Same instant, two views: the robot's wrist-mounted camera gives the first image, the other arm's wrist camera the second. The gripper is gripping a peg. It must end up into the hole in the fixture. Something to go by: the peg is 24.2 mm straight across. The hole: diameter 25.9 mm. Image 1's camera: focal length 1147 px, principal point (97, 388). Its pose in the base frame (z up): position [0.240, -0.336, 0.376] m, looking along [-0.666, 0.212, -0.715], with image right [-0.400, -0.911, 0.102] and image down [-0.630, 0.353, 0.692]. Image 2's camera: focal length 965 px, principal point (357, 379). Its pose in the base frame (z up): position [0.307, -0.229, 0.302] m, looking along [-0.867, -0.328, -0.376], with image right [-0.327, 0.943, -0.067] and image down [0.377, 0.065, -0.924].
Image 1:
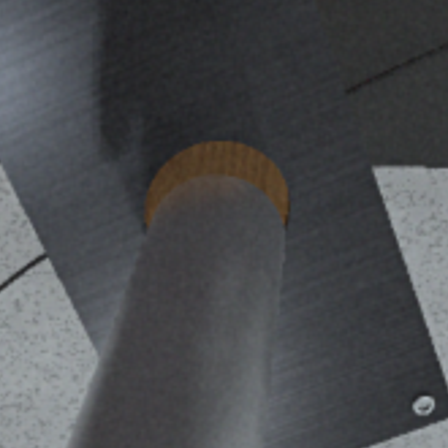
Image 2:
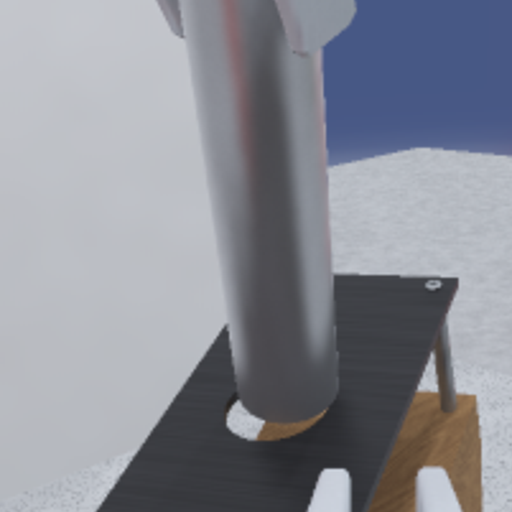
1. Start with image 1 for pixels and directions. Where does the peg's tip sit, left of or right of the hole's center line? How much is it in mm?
left, 1.2 mm

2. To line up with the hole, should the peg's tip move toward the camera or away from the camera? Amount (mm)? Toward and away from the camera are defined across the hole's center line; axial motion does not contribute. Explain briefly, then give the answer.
Image 1: tip at (216, 239), hole at (217, 211)
Image 2: tip at (288, 387), hole at (276, 404)
Let g be the gap along the axis, d the offset away from image 1's camera, and s the offset to the right in image 1
s ≈ -1.2 mm
In image 1 it looks 4.8 mm out along the axis: 0.37 g + 0.93 d + 0.01 s = 4.8
In image 2 it looks 3.3 mm out along the axis: 0.8 g + 0.46 d + 0.39 s = 3.3
Solving: g = 2.2 mm, d = 4.3 mm
Final answer: toward, 4.3 mm

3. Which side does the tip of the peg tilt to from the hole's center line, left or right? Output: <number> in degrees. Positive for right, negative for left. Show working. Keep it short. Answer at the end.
Tip at (216, 239)
50 mm back along its center line: (184, 375)
If it were straight, that would be at (244, 375)
The difference has a component of 58.9 px left
At about 7.15 px/mm, that's 58.9 / 7.15 = 8.2 mm
Its back end leans asin(8.2 / 50) = 9° that way, so its tip points right
Final answer: +9

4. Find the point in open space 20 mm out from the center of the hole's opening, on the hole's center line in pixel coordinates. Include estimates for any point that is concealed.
(227, 256)

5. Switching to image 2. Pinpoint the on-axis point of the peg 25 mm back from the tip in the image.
(280, 306)

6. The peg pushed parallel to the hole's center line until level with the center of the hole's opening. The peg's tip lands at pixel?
(290, 394)

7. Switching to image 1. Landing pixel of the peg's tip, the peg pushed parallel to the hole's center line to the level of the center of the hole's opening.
(215, 235)

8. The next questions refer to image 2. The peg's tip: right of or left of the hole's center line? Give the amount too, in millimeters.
right, 3.7 mm

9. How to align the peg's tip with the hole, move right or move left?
left
